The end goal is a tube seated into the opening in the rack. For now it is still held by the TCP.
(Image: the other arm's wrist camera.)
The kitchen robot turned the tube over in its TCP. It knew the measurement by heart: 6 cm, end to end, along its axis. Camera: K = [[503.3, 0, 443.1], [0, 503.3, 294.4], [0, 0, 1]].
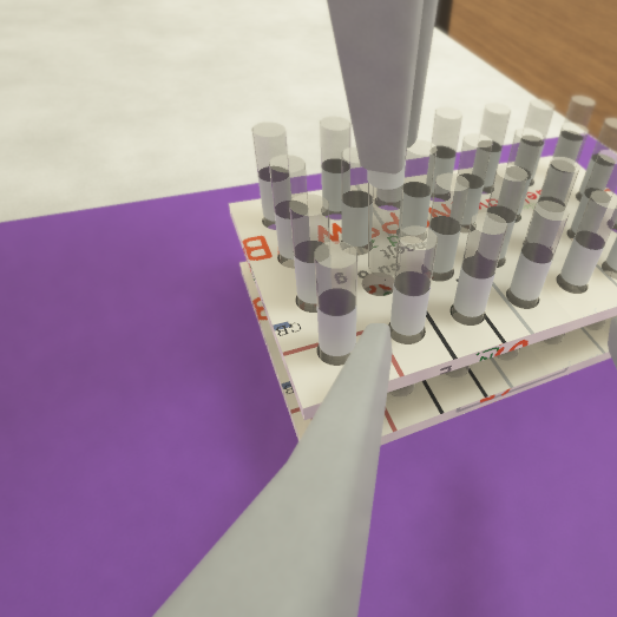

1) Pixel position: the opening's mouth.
(379, 283)
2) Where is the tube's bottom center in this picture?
(384, 268)
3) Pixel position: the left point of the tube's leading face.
(369, 267)
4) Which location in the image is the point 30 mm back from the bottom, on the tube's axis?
(386, 180)
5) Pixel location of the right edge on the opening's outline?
(397, 285)
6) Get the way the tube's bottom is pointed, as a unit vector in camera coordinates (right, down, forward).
[-0.09, 0.75, 0.66]
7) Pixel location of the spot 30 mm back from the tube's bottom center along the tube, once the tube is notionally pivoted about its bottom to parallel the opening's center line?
(390, 183)
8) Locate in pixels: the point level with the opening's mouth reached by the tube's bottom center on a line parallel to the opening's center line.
(383, 281)
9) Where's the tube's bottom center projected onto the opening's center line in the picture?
(380, 271)
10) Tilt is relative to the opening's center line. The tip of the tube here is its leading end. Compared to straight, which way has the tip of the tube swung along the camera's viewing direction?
Toward the camera
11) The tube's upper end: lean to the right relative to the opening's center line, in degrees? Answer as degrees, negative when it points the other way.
-2
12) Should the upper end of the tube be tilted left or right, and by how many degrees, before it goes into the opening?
Right, 2 degrees
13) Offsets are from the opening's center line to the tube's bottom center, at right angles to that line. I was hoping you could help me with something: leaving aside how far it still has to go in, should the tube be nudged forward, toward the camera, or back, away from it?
forward
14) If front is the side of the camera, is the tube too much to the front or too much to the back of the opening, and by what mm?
Too much to the back, 1 mm.
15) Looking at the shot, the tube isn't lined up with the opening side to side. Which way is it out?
Right
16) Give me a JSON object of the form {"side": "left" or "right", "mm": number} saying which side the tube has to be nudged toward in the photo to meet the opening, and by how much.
{"side": "left", "mm": 1}
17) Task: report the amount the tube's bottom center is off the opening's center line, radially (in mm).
2 mm
